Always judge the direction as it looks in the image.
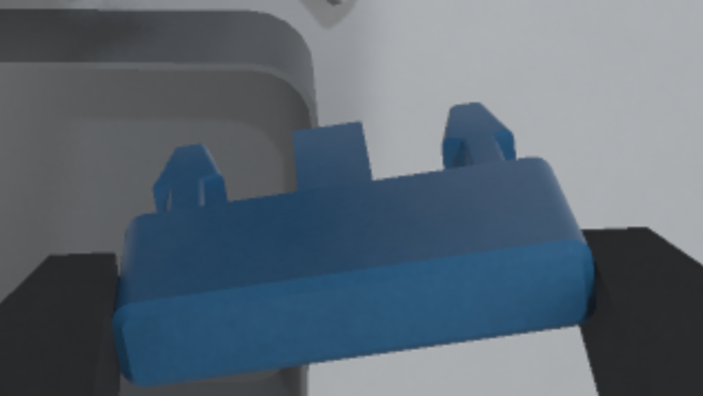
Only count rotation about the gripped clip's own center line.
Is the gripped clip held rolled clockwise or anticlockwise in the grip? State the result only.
anticlockwise

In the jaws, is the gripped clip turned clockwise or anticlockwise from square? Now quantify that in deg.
6° anticlockwise
